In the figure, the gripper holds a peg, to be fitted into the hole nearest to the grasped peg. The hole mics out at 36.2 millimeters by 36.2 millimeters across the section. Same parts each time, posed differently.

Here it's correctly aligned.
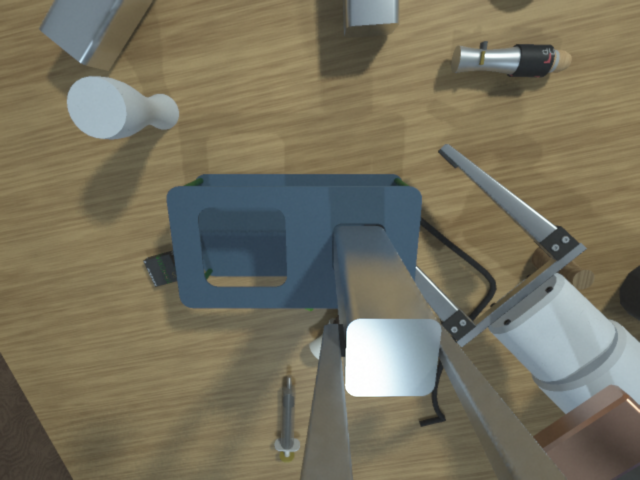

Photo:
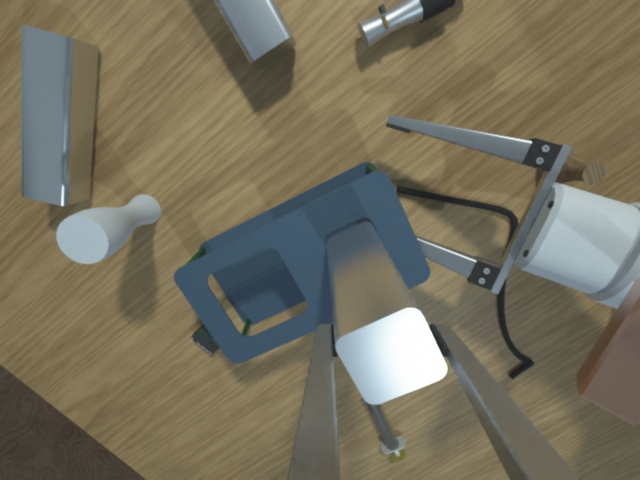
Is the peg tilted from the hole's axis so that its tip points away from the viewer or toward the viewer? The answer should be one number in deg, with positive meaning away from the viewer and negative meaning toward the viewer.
0

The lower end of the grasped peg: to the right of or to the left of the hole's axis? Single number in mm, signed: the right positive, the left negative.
0.2

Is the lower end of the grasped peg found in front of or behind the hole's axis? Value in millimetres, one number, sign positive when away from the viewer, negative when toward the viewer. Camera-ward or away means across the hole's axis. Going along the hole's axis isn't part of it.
-0.2

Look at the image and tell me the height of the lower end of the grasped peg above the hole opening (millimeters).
6.7
